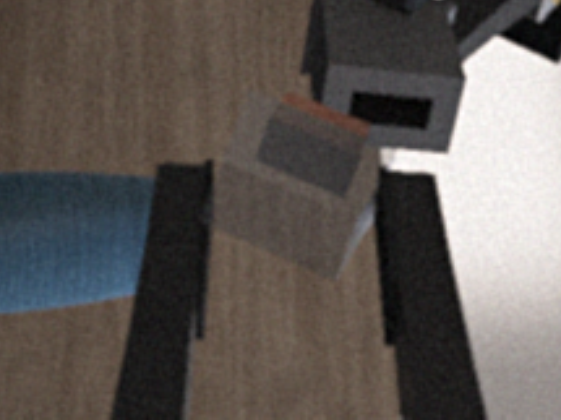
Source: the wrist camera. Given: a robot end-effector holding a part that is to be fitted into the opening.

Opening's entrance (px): [390, 110]
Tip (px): [324, 122]
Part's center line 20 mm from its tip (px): [308, 155]
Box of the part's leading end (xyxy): [286, 94, 362, 152]
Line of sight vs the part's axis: 15°
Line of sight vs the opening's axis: 39°
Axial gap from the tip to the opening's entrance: 10 mm
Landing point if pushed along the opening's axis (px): [320, 84]
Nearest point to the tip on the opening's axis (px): [397, 149]
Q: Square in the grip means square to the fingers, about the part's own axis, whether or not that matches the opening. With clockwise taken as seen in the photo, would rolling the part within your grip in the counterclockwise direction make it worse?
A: No
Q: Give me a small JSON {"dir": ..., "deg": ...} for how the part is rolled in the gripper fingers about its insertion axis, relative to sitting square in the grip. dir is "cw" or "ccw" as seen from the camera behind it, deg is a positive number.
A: {"dir": "cw", "deg": 18}
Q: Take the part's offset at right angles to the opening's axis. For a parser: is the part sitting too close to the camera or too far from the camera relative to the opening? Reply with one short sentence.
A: It is too close to the camera.
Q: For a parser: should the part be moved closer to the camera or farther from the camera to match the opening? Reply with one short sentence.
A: It should be moved farther from the camera.
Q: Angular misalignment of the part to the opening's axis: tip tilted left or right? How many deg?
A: 6° right
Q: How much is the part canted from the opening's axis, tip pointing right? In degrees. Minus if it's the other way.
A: +6
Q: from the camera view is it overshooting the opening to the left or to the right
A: to the left
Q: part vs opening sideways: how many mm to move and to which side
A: 11 mm, right
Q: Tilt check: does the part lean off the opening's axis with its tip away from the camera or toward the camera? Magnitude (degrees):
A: 27° away
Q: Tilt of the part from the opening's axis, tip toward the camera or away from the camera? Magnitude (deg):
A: 27° away
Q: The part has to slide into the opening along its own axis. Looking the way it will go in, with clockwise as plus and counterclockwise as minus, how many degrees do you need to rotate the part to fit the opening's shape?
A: -11°
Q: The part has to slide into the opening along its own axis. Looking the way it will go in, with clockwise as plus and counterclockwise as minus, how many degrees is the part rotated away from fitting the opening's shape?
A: +11°
